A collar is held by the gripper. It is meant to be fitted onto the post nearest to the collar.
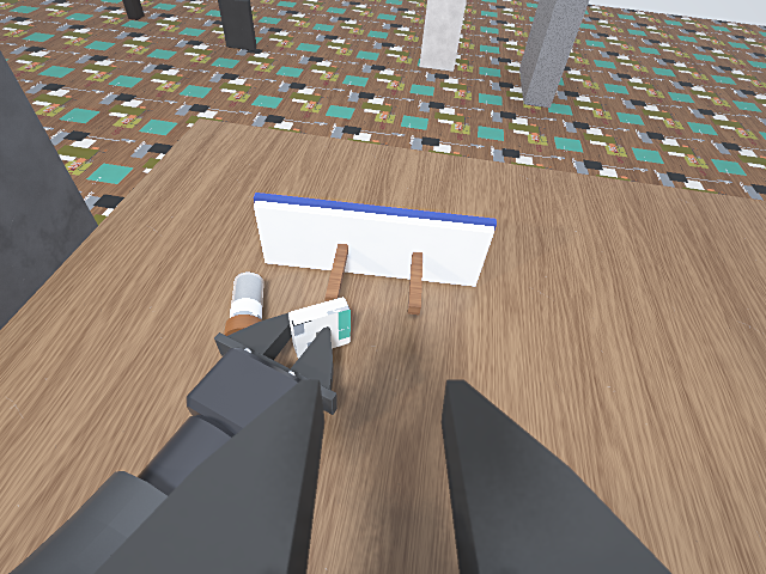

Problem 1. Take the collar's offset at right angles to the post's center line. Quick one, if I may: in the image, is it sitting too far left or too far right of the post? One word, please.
left
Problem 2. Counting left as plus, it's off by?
6 mm
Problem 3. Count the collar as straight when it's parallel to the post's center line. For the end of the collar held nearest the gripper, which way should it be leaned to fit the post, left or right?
left
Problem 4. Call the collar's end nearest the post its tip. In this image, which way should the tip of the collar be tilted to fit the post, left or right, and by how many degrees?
Right, 28 degrees
